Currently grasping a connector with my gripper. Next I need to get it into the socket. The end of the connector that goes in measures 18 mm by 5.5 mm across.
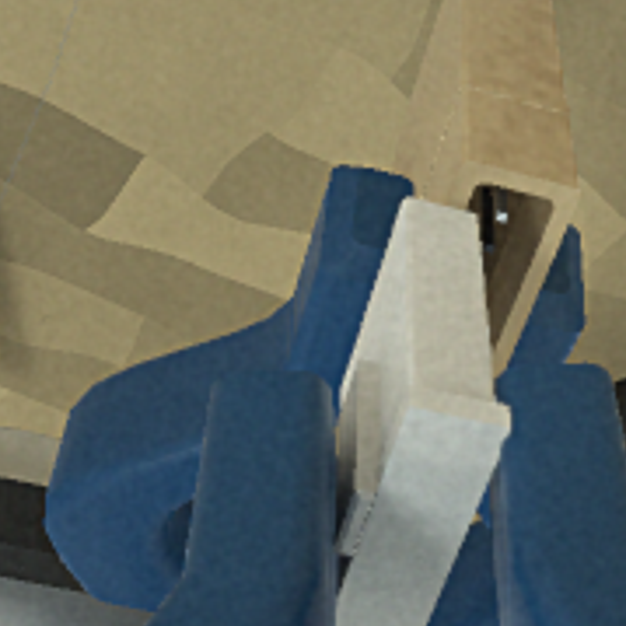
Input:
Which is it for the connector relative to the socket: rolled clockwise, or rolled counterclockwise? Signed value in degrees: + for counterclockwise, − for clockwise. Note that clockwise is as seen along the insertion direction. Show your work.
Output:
Across its leading end, its midline runs from (370, 297) to (442, 314)
Matched to the socket, that would run from (370, 297) to (442, 314)
So it's rolled about 0°
Answer: 0
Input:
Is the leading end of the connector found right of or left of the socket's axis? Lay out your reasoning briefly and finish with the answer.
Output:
Leading end at (406, 305), socket at (477, 290)
Gap along the axis ≈ 4.8 mm
Pushed straight in, it lands at (407, 268)
Its miss has a component of 70.2 px left
Scale that way ≈ 13.05 px/mm
Offset = 70.2 / 13.05 = 5.4 mm
Answer: left
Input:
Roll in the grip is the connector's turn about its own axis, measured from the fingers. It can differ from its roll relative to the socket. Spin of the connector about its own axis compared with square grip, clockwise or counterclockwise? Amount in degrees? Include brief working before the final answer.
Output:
Across its leading end, its midline runs from (370, 297) to (442, 314)
Square in the fingers, that would run from (369, 306) to (443, 304)
So it's rolled about 17° clockwise
Answer: clockwise, 17 degrees
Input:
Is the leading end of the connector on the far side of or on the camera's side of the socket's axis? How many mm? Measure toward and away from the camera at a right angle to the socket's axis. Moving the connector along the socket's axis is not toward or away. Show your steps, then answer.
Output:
Leading end at (406, 305), socket at (477, 290)
Gap along the axis ≈ 4.8 mm
Pushed straight in, it lands at (407, 268)
Its miss has a component of 23.1 px towards the camera
Scale that way ≈ 10.66 px/mm
Offset = 23.1 / 10.66 = 2.2 mm
Answer: camera's side, 2.2 mm
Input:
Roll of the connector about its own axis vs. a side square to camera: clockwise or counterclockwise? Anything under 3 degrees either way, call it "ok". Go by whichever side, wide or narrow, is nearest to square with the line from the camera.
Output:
clockwise
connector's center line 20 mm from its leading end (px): (410, 488)
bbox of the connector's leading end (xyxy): [339, 193, 479, 405]
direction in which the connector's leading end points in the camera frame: [-0.01, -0.63, 0.78]
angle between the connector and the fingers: 0 degrees
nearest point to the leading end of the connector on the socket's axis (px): (479, 328)
